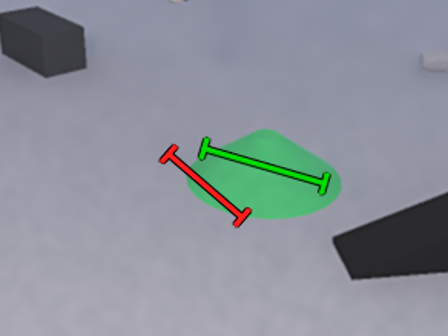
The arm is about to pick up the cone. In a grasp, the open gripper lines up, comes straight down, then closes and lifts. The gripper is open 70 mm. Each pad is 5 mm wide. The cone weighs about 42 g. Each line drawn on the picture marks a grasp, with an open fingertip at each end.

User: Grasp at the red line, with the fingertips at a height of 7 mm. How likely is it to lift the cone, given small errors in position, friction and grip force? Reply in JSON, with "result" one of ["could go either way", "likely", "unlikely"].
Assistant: {"result": "unlikely"}
